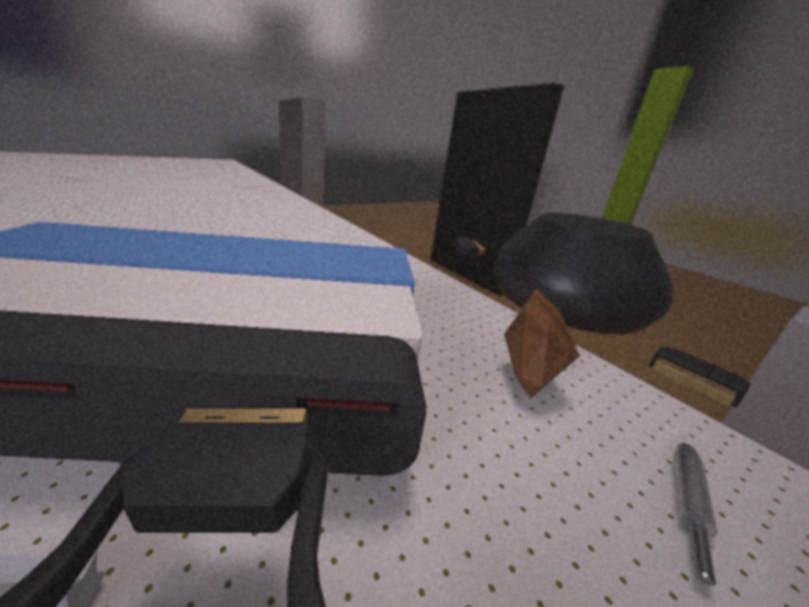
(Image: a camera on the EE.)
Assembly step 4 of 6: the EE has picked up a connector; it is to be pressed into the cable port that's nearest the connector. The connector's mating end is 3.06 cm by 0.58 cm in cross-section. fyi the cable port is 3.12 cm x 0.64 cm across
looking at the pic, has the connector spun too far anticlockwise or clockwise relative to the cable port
anticlockwise

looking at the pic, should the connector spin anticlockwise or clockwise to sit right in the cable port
clockwise

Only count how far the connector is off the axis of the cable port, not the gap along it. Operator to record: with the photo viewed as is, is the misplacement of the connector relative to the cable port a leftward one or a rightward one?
Leftward

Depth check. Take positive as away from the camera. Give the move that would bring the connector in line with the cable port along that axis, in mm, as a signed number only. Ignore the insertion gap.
+1.1

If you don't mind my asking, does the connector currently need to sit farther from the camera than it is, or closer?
farther

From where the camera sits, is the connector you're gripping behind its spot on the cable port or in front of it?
In front
